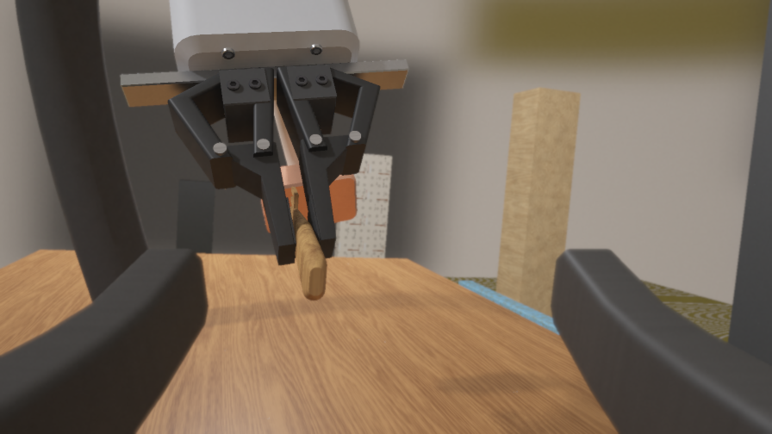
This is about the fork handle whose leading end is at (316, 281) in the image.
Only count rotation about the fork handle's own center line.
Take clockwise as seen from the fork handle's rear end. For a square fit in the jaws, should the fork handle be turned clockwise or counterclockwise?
Clockwise
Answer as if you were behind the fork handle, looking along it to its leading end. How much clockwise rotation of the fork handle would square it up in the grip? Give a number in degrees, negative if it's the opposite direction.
10
